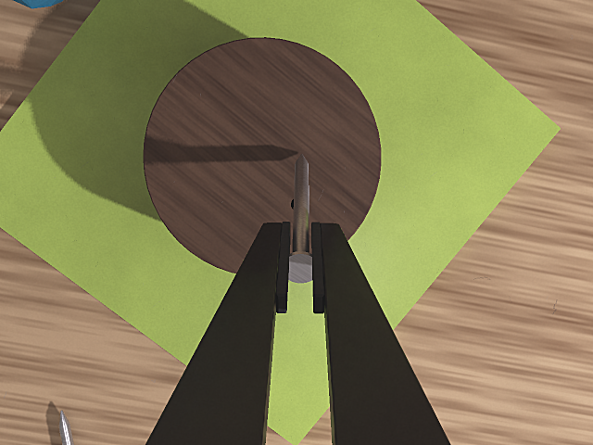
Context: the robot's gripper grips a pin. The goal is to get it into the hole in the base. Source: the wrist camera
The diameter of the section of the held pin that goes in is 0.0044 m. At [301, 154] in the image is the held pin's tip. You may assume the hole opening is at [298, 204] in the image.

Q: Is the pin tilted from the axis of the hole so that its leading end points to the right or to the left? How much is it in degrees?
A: 3 degrees right

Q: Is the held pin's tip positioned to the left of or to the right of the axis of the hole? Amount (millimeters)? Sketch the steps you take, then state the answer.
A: Leading end at [301, 154], hole at [298, 204]
Gap along the axis ≈ 1.2 mm
Pushed straight in, it lands at [301, 154]
Its miss has a component of 3.4 px to the right
Scale that way ≈ 3.04 px/mm
Offset = 3.4 / 3.04 = 1.1 mm
So: 1.1 mm right

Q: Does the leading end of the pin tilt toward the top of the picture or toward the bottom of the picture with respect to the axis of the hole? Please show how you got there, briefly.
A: Leading end at [301, 154]
50 mm back along its center line: [300, 255]
If it were straight, that would be at [315, 152]
The difference has a component of 104.7 px toward the bottom of the picture
At about 4.08 px/mm, that's 104.7 / 4.08 = 25.7 mm
Its back end leans asin(25.7 / 50) = 31° that way, so its leading end points toward the top of the picture
So: up

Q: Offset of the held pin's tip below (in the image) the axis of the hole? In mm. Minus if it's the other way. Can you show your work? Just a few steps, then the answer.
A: Leading end at [301, 154], hole at [298, 204]
Gap along the axis ≈ 1.2 mm
Pushed straight in, it lands at [301, 154]
Its miss has a component of 49.9 px toward the top of the picture
Scale that way ≈ 3.06 px/mm
Offset = 49.9 / 3.06 = 16.3 mm
So: -16.3

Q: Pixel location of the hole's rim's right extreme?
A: [305, 204]

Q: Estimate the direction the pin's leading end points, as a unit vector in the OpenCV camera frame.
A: [0.01, -0.61, 0.80]

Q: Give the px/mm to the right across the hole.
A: 3.0

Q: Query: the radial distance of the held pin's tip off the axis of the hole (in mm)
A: 16.3
